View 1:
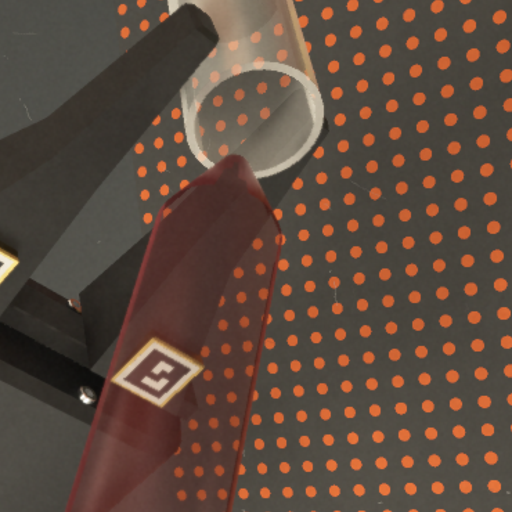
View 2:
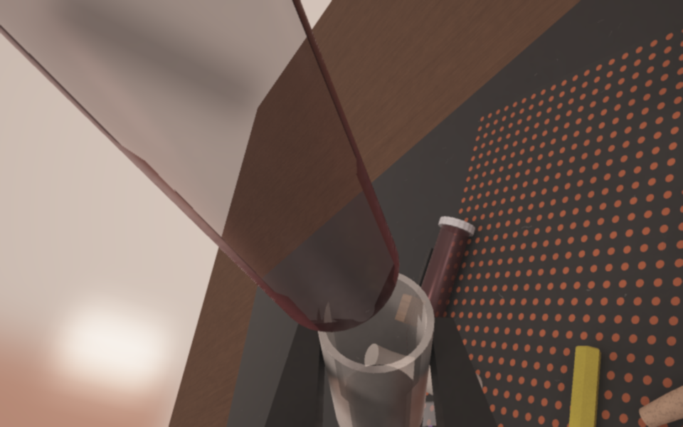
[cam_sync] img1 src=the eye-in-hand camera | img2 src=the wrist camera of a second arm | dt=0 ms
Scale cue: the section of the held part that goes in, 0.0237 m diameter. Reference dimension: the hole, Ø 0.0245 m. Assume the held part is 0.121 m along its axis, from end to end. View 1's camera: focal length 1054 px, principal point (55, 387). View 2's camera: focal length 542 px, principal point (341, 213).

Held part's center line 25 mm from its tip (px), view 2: (329, 260)
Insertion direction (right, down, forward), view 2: [0.07, 0.65, 0.76]
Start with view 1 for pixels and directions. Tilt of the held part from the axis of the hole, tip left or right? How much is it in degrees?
15° right
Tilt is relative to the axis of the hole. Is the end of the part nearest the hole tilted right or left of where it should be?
right
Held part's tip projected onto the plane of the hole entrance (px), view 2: (363, 335)
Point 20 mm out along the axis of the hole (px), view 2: (372, 269)
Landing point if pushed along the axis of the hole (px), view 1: (228, 131)
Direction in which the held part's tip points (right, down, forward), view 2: [0.25, 0.49, 0.84]
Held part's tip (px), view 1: (234, 166)
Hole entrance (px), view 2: (374, 317)
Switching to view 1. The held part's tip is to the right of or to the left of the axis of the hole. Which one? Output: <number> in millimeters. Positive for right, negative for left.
-5.4
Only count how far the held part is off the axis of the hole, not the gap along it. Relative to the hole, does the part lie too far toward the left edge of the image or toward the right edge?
It lies too far toward the left edge.
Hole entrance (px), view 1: (254, 123)
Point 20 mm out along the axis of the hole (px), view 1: (267, 182)
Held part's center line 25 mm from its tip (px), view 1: (214, 249)
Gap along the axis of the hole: 12.1 mm
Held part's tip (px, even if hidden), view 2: (361, 308)
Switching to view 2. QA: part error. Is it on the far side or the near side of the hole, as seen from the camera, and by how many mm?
Near side, 4.6 mm
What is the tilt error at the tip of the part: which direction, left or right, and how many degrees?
Right, 11°
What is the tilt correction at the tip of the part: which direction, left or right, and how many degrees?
Left, 11°
